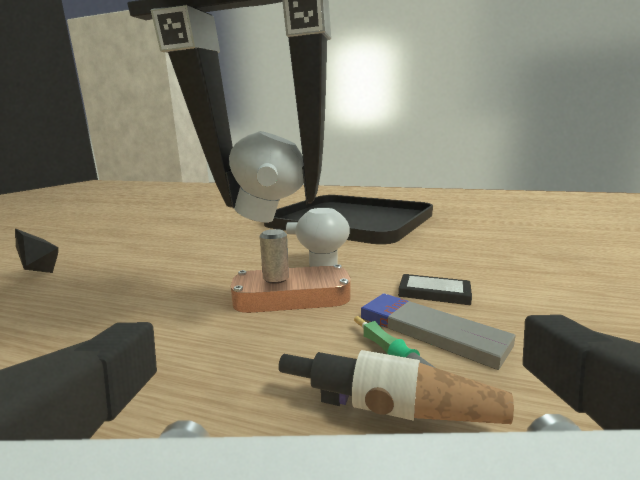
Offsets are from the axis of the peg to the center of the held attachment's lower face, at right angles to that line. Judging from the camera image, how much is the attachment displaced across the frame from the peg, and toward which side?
10.6 mm toward the left

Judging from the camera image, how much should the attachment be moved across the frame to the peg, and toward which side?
10.6 mm toward the right

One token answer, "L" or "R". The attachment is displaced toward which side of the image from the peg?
L

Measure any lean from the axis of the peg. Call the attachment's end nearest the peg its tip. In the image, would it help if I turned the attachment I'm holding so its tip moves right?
Yes

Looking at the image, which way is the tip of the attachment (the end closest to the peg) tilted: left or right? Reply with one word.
left

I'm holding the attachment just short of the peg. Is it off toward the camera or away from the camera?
It's off toward the camera.

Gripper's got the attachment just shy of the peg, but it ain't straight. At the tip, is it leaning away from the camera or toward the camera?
Away

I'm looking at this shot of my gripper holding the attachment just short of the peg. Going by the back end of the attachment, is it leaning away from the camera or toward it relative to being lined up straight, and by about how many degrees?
Toward the camera, 7°
